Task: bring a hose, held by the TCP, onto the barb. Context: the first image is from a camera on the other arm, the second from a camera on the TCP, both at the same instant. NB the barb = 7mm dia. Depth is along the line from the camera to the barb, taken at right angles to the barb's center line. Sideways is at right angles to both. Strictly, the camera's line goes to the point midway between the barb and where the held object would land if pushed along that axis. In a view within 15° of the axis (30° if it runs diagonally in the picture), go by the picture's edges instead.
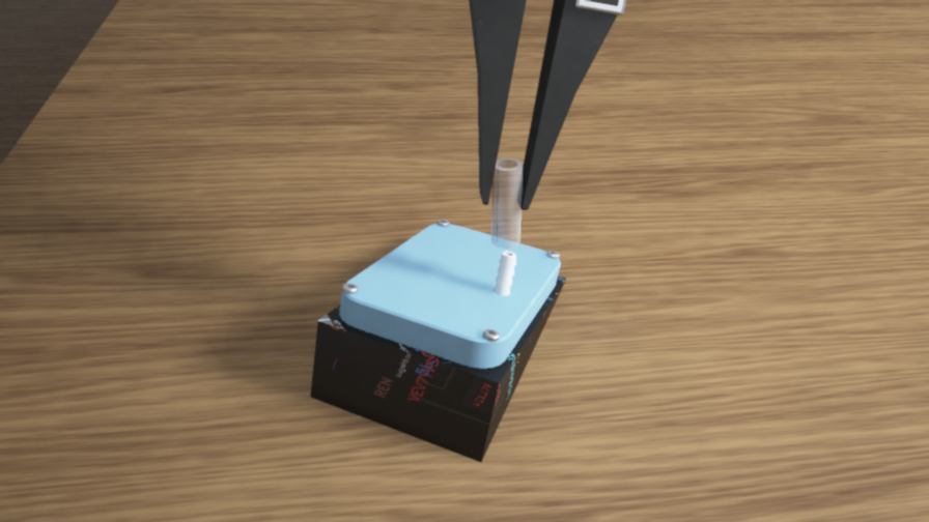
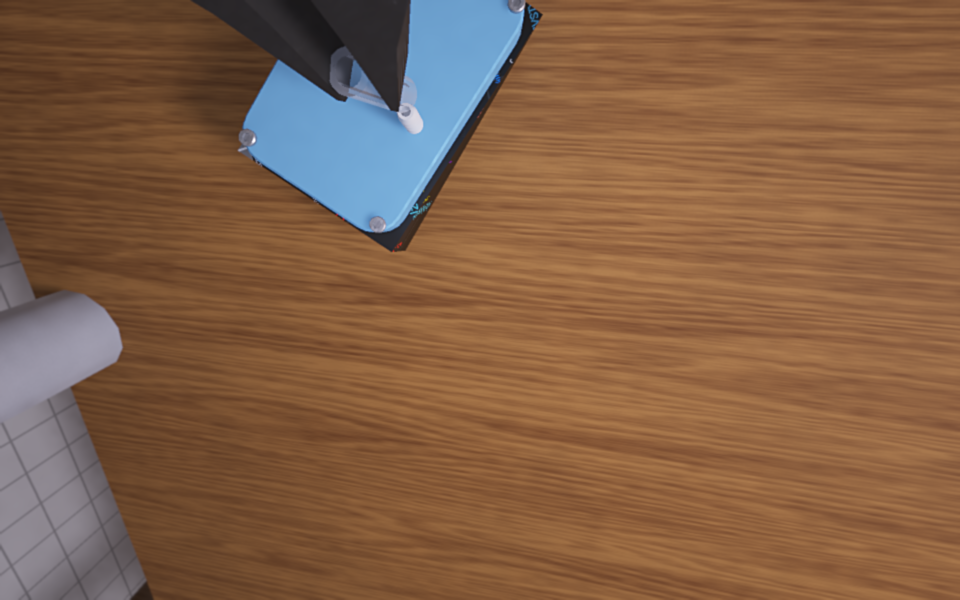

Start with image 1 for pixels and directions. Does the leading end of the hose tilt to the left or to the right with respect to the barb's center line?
Right

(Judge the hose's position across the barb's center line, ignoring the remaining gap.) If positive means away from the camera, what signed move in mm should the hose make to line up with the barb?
-3.9 mm

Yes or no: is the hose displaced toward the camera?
No

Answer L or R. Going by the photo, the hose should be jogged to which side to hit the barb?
R

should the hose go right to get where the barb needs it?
yes

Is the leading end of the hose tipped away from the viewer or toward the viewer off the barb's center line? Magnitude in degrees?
12° away

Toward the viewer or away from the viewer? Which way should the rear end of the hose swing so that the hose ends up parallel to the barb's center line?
Away
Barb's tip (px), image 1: (509, 254)
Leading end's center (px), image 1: (505, 241)
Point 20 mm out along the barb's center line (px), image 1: (518, 207)
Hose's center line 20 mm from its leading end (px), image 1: (506, 198)
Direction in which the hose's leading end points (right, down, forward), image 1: [0.01, 0.83, 0.55]
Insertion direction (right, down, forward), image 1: [-0.16, 0.91, 0.39]
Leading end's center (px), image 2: (400, 93)
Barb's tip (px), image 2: (405, 111)
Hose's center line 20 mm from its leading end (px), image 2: (373, 82)
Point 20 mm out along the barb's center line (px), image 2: (393, 92)
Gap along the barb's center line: 3.7 mm
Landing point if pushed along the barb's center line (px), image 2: (402, 97)
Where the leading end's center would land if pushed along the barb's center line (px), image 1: (504, 249)
